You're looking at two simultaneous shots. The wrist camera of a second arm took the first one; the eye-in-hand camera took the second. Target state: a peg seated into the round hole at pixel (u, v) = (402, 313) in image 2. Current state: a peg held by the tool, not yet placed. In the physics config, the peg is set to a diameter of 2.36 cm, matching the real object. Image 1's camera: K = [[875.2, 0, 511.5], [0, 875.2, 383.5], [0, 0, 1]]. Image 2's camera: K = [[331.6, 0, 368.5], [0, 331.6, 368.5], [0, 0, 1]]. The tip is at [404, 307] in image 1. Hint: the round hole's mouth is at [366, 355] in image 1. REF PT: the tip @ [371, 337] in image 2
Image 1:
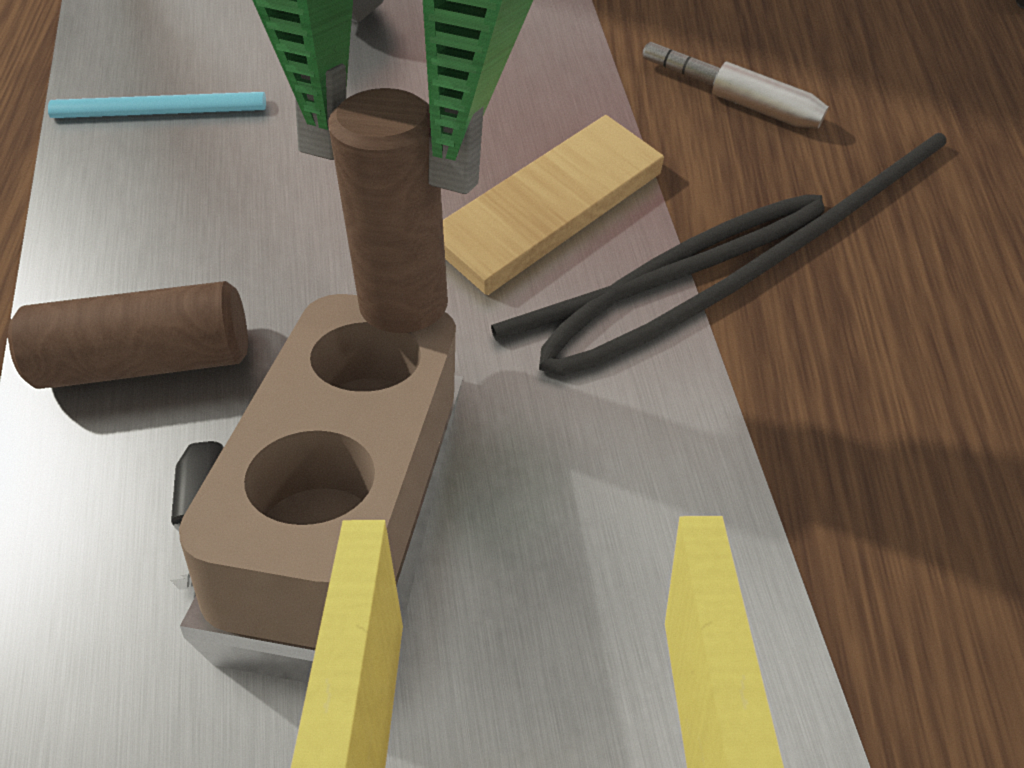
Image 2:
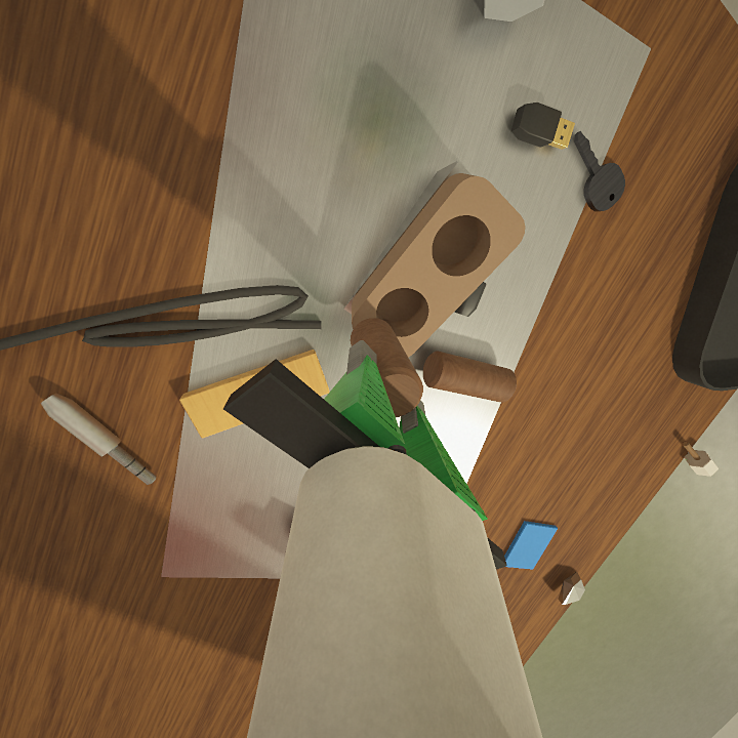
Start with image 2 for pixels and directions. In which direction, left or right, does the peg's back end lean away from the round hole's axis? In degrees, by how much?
7 degrees right
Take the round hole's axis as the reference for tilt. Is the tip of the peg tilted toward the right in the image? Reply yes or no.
no
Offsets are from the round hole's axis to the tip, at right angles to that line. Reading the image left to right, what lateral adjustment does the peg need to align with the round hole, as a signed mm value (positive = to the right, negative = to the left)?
+18.4 mm
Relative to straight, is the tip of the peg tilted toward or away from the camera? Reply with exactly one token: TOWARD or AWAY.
AWAY
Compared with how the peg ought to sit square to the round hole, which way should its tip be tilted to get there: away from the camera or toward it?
Toward it
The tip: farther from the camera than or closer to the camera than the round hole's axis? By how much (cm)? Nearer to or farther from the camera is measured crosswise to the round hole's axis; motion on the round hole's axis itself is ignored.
0.95 cm farther
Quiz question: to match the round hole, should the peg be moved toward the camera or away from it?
Toward it
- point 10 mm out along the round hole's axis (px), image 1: [364, 323]
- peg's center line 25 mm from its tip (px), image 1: [395, 233]
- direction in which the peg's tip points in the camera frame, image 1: [-0.01, 0.67, 0.75]
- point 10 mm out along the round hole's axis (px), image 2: [404, 321]
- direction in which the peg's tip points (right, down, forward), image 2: [-0.15, -0.47, 0.87]
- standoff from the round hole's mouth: 0.15 cm
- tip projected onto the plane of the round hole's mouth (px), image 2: [371, 336]
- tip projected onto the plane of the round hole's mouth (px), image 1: [404, 311]
